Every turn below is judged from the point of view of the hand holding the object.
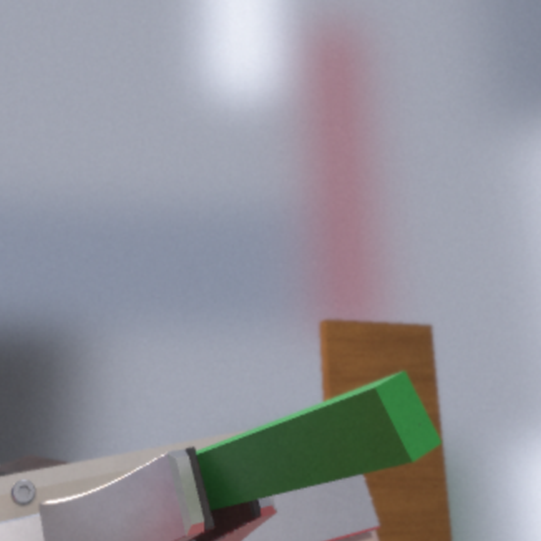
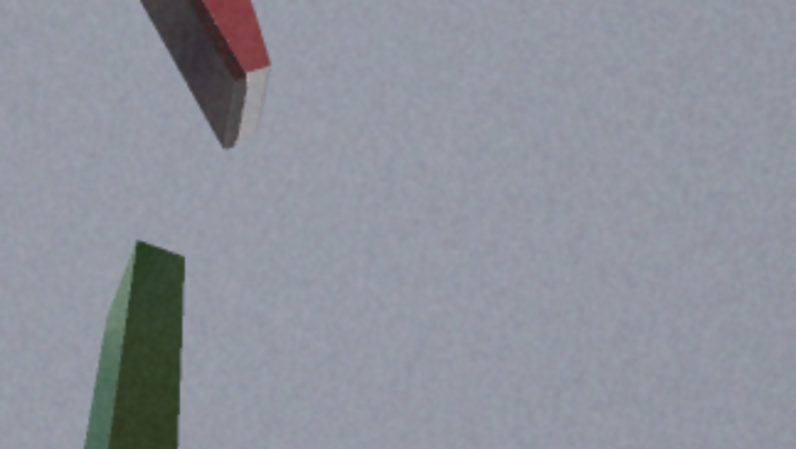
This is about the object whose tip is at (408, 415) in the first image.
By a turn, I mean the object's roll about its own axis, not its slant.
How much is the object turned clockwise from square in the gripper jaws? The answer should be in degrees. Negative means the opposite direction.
+15
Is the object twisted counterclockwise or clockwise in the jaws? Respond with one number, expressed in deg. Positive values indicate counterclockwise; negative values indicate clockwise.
-15
